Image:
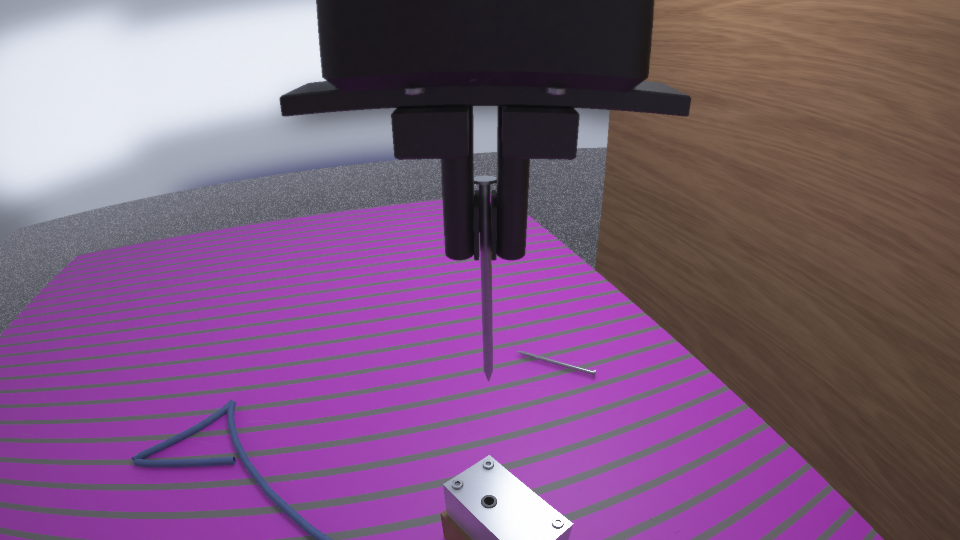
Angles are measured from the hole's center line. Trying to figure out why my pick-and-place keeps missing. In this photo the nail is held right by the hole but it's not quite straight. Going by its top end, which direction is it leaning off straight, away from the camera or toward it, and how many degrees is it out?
Away from the camera, 2.1°

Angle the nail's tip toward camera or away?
away
